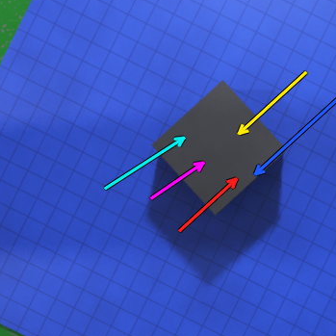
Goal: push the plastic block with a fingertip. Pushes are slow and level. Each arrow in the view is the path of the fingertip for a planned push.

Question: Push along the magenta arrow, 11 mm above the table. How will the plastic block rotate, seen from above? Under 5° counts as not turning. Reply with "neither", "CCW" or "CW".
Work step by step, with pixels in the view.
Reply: The push goes from [151, 198] to [203, 162].
In the view, it goes mostly right.
The center of mass is at [220, 149].
The push's line passes through the center of mass.
Pushing right, through the center of mass, slides it with almost no turn.
Answer: neither
